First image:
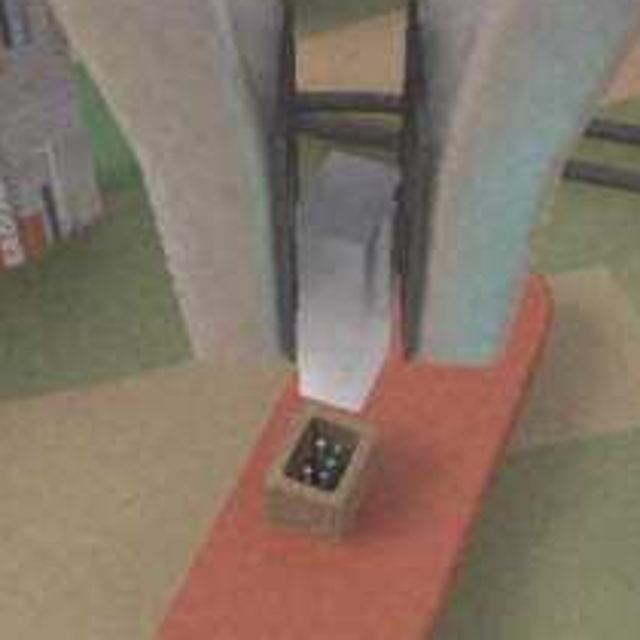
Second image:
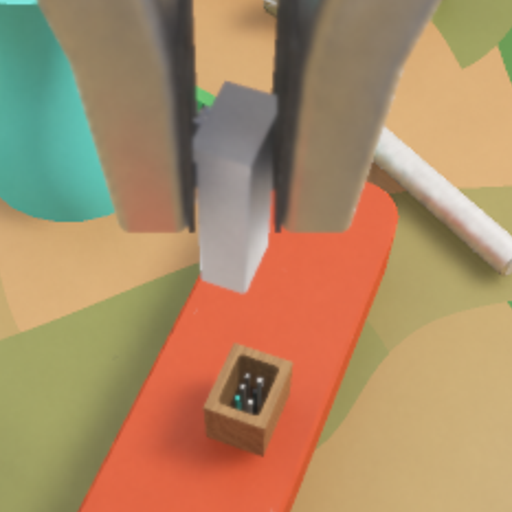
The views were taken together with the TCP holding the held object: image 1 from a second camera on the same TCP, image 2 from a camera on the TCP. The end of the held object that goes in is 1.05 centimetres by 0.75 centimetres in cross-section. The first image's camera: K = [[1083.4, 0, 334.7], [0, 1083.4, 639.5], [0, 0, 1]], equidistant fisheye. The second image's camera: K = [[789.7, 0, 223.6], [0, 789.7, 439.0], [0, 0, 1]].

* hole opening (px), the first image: (322, 453)
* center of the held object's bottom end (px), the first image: (345, 371)
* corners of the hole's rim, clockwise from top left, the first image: (311, 414), (364, 433), (334, 495), (280, 475)
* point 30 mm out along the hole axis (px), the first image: (326, 321)
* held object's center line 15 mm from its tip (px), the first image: (346, 285)
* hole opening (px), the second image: (248, 384)
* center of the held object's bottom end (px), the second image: (234, 261)
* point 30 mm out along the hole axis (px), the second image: (249, 286)
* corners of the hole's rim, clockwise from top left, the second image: (239, 353), (280, 367), (258, 417), (216, 402)
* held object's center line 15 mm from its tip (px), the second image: (235, 195)
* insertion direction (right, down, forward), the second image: [0.02, 0.43, 0.90]
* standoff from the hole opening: 28.1 mm
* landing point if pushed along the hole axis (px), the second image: (236, 356)
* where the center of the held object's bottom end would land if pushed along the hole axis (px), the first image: (338, 490)
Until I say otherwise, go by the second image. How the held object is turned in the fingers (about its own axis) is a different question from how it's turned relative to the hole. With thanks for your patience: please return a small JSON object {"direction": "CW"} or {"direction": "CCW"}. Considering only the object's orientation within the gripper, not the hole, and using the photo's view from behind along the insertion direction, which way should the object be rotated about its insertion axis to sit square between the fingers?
{"direction": "CCW"}
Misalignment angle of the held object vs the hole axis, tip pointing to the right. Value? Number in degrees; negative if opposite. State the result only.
-1
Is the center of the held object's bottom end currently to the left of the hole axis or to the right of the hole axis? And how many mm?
2.3 mm left
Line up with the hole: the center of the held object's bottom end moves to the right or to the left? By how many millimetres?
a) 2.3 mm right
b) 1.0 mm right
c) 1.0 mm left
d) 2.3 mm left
a
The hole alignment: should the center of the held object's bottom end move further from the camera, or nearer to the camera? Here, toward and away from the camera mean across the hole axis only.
nearer
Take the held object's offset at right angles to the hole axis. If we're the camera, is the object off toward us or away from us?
away from us
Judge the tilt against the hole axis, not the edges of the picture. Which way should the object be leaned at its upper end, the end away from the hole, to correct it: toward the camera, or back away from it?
Back away from it
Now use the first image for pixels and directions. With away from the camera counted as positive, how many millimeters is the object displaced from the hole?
-5.9 mm
